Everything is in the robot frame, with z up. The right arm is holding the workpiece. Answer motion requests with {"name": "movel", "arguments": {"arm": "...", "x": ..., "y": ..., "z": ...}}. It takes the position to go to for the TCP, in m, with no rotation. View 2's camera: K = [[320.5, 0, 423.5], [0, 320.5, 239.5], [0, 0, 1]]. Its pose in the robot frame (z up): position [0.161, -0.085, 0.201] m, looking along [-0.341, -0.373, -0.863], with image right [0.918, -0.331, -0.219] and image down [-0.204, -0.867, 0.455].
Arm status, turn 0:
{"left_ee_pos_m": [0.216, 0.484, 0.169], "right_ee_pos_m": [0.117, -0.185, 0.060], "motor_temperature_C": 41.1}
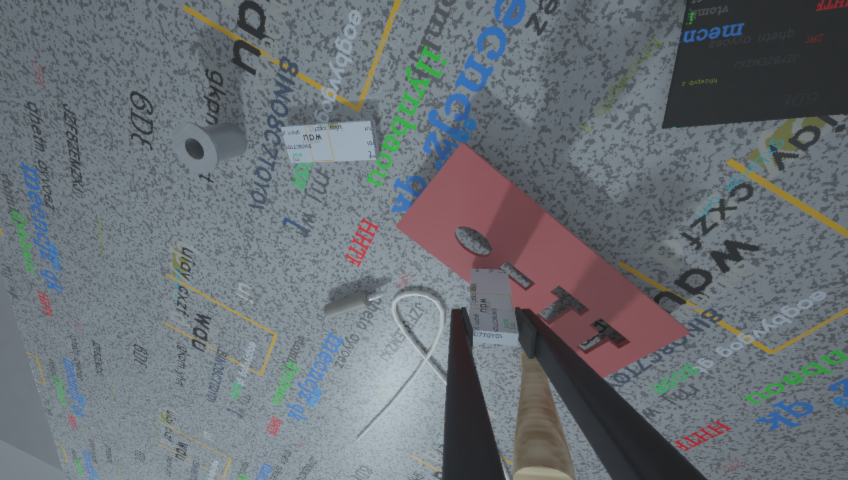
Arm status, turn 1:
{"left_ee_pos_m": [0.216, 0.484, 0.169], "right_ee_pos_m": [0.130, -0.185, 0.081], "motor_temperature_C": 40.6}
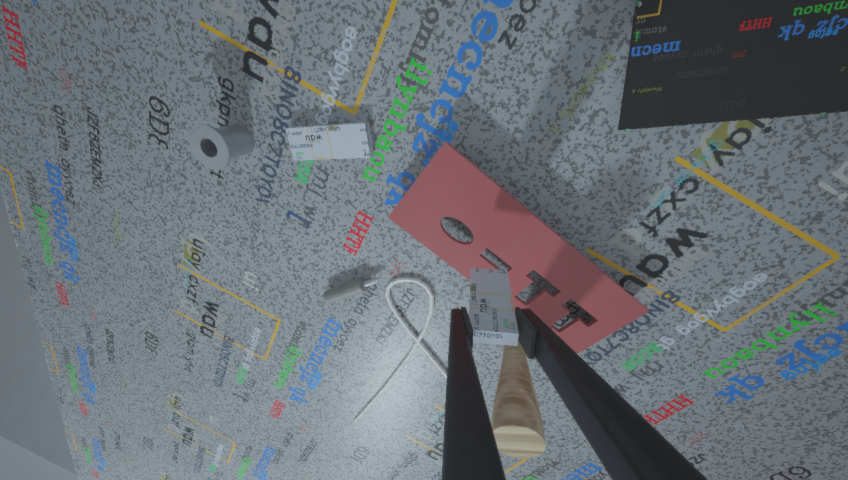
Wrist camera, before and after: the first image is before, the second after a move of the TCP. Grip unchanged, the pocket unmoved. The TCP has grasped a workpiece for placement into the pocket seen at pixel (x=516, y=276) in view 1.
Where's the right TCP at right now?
[0.130, -0.185, 0.081]
